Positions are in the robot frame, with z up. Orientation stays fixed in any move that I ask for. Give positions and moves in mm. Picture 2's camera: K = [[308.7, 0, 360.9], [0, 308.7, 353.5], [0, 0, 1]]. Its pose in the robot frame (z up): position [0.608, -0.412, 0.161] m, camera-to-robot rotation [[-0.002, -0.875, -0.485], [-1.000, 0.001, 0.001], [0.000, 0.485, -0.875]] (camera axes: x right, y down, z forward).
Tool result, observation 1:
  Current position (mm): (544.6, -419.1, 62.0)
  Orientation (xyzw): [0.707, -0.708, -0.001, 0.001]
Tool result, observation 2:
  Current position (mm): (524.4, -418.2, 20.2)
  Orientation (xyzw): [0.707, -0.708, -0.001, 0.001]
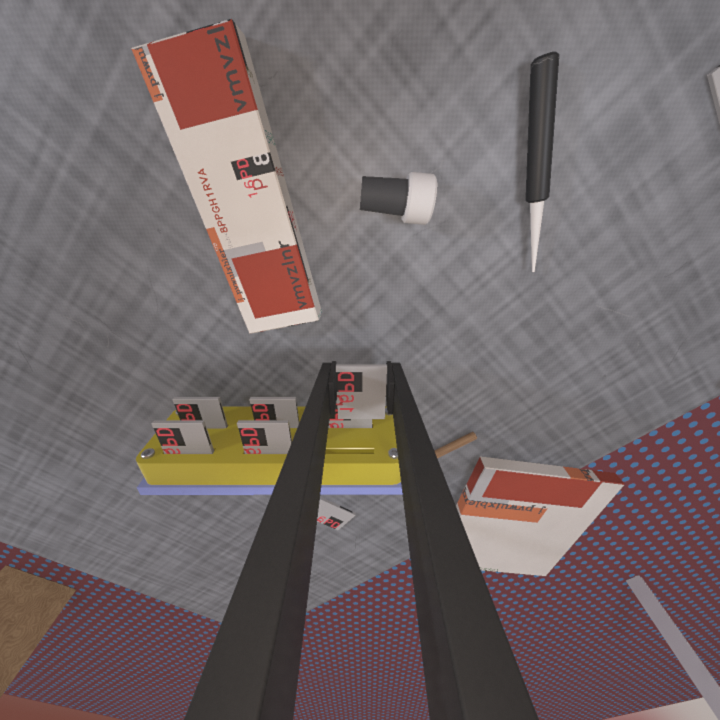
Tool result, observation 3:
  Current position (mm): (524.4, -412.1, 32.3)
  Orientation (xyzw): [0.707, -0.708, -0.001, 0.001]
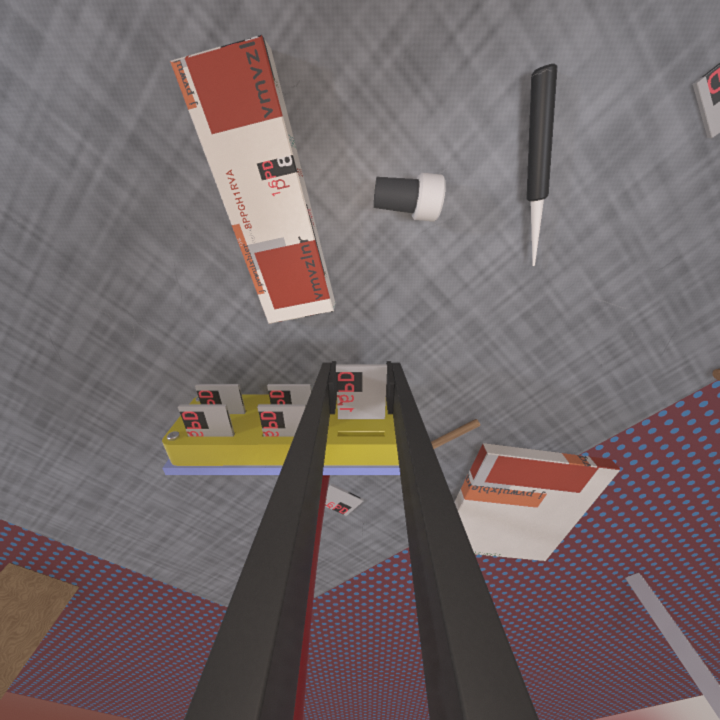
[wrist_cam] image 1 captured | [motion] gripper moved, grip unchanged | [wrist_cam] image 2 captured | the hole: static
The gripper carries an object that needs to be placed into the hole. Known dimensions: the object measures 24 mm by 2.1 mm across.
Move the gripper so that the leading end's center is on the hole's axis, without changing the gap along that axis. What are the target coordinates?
(524.4, -412.0, 32.4)

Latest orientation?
[0.707, -0.708, -0.001, 0.001]

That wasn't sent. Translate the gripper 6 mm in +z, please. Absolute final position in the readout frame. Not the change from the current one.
(524.4, -412.1, 38.3)
